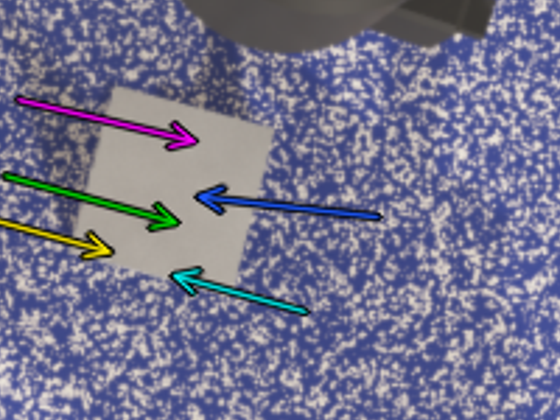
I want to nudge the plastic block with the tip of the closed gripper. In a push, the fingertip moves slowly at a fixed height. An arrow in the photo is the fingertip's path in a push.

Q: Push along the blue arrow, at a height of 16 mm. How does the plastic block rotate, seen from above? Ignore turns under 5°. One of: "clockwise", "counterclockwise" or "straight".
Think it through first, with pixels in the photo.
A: The push goes from [378, 217] to [199, 196].
In the photo, it goes mostly left.
The center of mass is at [166, 193].
The push's line passes through the center of mass.
Pushing left, through the center of mass, slides it with almost no turn.
Answer: straight
